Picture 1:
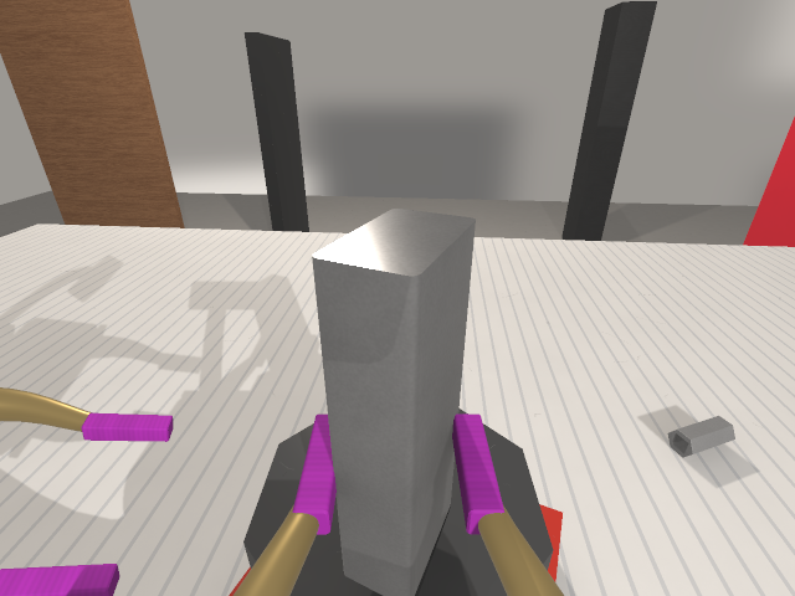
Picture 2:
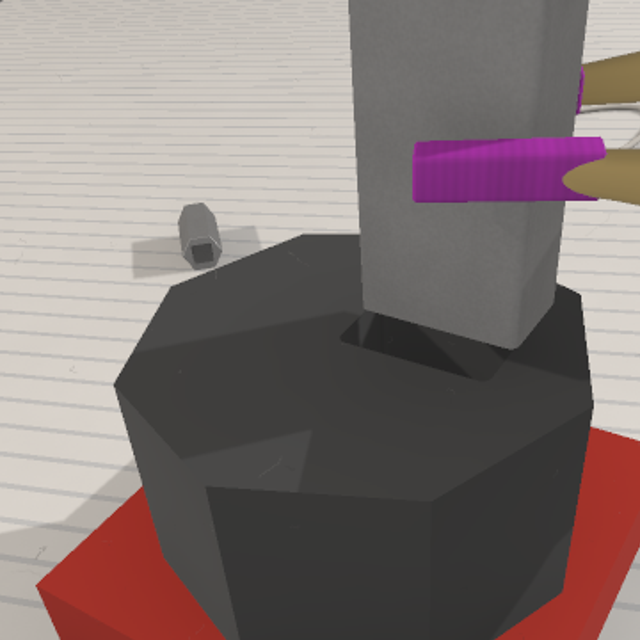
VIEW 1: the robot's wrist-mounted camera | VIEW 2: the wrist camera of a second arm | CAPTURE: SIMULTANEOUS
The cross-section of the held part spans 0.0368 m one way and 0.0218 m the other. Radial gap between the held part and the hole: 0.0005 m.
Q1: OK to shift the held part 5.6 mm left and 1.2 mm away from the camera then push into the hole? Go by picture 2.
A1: Yes. It's already straight, so go ahead.
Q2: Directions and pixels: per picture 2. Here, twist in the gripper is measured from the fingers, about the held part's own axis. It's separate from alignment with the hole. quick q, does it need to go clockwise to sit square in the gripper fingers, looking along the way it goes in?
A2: no
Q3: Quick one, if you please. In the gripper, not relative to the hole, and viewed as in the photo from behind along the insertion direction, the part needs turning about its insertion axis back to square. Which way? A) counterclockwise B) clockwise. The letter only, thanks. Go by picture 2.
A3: A
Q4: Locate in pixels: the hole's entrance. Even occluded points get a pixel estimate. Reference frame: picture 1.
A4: [403, 535]
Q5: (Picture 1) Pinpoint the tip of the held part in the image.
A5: [401, 534]
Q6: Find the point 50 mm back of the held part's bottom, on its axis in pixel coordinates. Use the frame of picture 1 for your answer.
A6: [401, 416]
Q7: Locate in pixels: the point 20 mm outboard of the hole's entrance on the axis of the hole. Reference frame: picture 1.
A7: [404, 496]
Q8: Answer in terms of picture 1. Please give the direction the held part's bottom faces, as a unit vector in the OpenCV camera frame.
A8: [0.00, 0.89, 0.46]
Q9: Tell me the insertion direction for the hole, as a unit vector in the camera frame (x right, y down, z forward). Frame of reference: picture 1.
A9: [0.00, 0.89, 0.46]
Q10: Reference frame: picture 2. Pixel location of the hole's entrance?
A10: [431, 334]
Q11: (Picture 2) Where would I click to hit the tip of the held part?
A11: [457, 304]
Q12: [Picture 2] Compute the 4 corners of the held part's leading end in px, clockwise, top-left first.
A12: [360, 308], [407, 264], [556, 300], [515, 350]
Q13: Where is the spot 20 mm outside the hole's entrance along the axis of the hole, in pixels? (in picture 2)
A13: [432, 257]
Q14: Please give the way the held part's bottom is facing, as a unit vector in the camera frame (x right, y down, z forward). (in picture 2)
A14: [0.09, 0.77, 0.64]
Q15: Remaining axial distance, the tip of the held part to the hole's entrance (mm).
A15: 8.9 mm
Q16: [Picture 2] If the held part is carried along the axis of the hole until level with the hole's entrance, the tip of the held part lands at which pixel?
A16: [455, 337]
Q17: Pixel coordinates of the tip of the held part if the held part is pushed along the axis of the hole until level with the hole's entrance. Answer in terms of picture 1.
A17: [401, 551]
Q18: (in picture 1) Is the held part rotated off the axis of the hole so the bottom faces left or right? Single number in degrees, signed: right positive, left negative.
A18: 0
